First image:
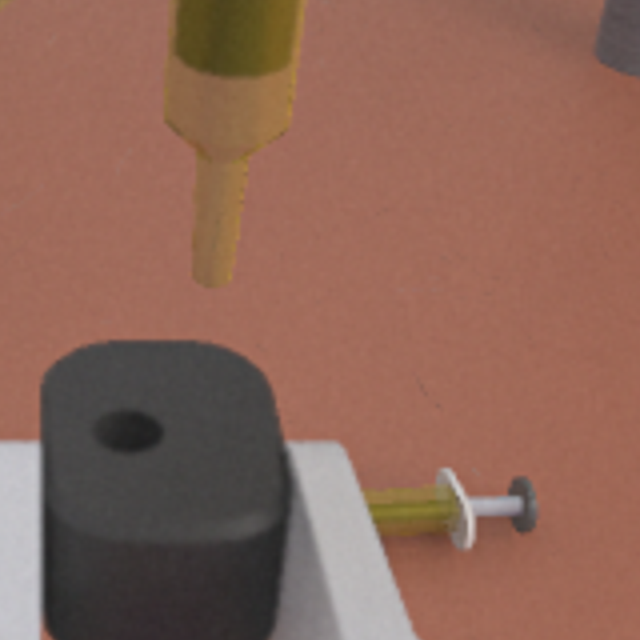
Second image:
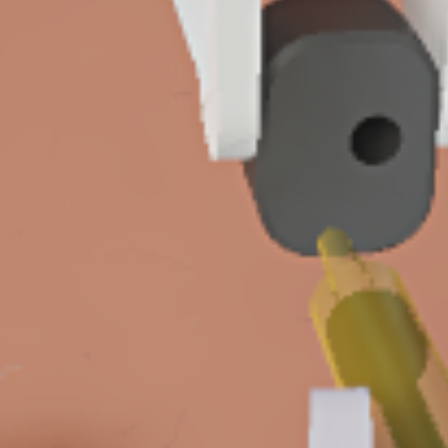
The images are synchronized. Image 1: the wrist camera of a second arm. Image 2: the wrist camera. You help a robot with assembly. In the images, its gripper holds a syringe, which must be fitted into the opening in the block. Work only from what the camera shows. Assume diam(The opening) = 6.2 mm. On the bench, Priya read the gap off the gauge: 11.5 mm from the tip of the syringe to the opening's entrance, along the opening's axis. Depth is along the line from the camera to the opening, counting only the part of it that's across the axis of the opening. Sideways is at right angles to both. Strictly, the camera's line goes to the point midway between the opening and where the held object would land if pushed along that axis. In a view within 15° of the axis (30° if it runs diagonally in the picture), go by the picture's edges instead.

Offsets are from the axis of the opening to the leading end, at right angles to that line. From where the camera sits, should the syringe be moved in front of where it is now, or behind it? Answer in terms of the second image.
in front

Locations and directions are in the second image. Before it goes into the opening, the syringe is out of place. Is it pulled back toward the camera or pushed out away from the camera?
Pushed out

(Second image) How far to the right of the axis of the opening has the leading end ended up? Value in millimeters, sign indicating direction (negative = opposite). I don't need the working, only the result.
-9

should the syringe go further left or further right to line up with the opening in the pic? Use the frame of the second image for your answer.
further right

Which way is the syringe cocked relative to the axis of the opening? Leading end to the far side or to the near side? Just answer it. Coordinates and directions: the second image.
far side
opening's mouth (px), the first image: (128, 431)
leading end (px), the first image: (210, 276)
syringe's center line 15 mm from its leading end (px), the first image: (226, 119)
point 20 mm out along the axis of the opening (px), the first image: (136, 230)
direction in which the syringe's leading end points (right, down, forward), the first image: [-0.01, 0.80, 0.60]
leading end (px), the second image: (333, 242)
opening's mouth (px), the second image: (375, 140)
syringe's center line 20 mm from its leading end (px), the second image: (368, 325)
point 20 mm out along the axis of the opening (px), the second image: (416, 214)
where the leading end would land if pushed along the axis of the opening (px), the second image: (314, 198)
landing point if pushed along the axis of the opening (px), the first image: (202, 384)
